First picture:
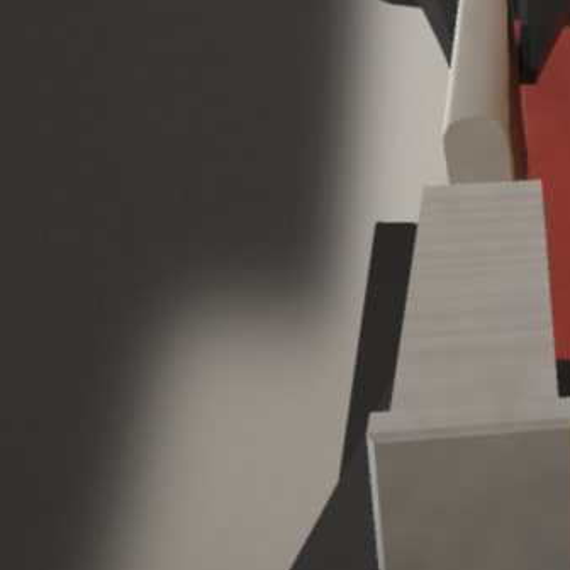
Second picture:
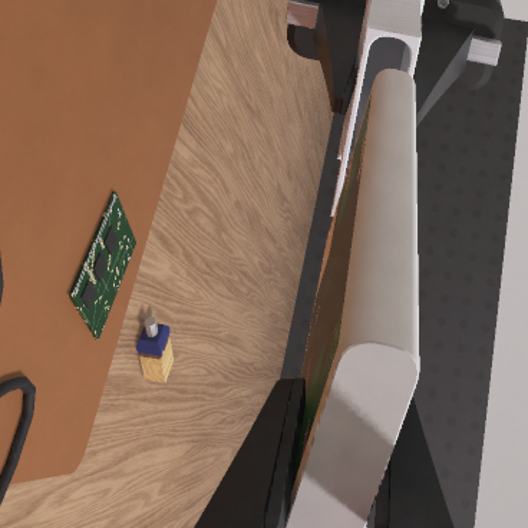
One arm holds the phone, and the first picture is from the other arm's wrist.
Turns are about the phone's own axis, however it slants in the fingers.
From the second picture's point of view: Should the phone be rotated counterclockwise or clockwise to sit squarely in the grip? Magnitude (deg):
counterclockwise, 15 deg
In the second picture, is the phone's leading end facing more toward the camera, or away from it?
away
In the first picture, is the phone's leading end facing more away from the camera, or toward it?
toward
